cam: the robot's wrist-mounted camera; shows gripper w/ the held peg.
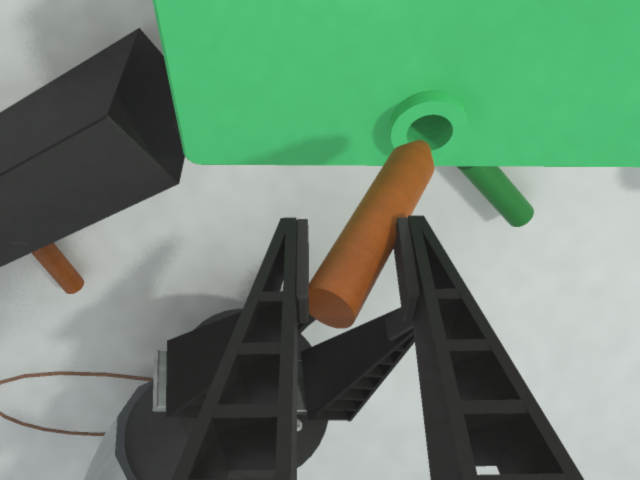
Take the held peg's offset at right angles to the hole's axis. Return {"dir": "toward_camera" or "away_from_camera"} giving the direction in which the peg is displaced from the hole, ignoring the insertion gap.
{"dir": "toward_camera"}
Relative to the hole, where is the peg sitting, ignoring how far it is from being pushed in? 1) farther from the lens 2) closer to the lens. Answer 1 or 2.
2
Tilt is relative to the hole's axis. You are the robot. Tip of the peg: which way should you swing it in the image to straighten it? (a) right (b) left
b
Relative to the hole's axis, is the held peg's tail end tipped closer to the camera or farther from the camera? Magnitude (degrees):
Closer, 10 degrees
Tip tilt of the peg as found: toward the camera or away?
As found, the tip is tilted 10° away from the camera.
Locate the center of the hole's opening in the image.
x=429, y=133
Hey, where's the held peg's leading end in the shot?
x=421, y=148
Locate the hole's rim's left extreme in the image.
x=406, y=138
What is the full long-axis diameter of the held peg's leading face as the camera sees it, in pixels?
20 px
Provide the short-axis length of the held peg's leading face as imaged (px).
15 px
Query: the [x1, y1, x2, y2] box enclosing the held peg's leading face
[411, 139, 430, 156]
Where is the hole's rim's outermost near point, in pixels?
x=426, y=115
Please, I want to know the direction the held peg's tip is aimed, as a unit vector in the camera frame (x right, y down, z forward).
[0.44, -0.65, 0.62]
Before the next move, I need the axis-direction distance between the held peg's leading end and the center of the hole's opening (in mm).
12 mm
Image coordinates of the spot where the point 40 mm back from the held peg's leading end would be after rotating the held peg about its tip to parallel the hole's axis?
x=448, y=296
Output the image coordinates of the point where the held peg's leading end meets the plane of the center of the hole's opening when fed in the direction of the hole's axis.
x=414, y=114
